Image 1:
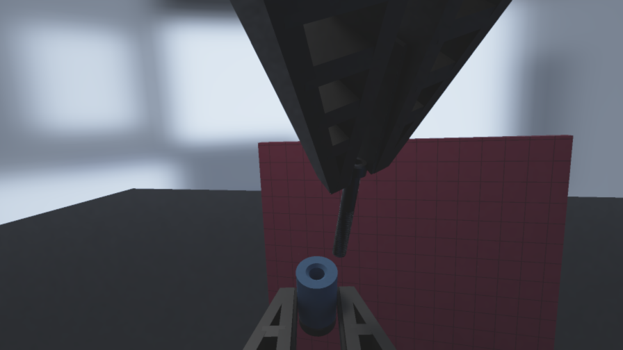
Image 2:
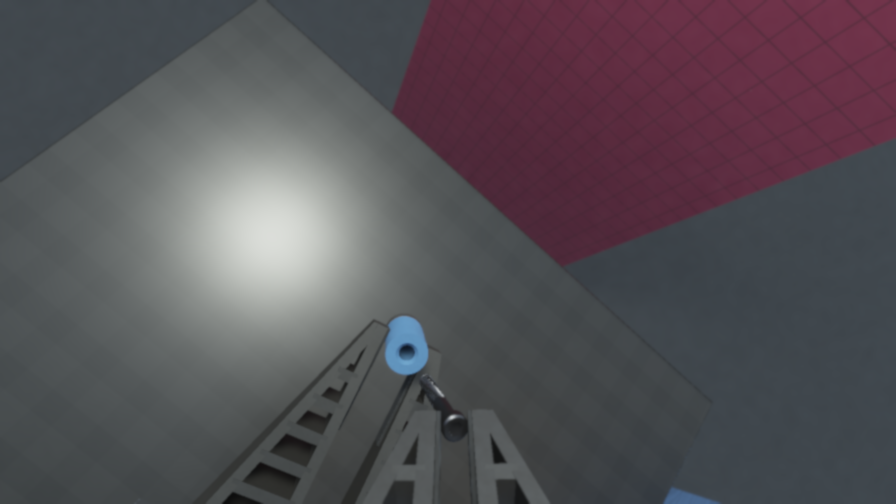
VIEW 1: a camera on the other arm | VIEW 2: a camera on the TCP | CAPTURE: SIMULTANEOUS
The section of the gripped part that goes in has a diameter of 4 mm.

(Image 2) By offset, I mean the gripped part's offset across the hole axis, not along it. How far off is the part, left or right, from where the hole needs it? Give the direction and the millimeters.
3.8 mm right

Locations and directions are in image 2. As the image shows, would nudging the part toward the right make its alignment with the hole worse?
Yes

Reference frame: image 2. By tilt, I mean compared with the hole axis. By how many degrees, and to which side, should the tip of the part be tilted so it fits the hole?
8° to the right

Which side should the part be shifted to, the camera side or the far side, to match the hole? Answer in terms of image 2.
The camera side, 5.4 mm.

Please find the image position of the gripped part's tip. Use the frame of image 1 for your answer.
(339, 253)

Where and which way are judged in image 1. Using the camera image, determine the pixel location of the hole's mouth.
(316, 271)

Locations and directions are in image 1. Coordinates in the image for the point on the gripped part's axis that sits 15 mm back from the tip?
(347, 208)

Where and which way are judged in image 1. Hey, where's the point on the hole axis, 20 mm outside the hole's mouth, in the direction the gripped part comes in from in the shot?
(315, 219)

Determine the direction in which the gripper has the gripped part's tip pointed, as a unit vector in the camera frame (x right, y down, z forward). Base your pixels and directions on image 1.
[-0.10, 0.88, 0.46]

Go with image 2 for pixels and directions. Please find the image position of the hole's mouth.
(407, 354)

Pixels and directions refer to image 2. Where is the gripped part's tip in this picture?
(425, 381)

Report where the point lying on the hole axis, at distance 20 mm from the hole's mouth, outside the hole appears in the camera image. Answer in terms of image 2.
(411, 380)

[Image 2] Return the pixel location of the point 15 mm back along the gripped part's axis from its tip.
(440, 403)

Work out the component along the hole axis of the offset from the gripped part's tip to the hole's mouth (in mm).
9.4 mm

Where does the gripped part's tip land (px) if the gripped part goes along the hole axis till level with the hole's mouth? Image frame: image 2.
(422, 368)

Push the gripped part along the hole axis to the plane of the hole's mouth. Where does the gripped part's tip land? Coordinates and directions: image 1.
(338, 276)
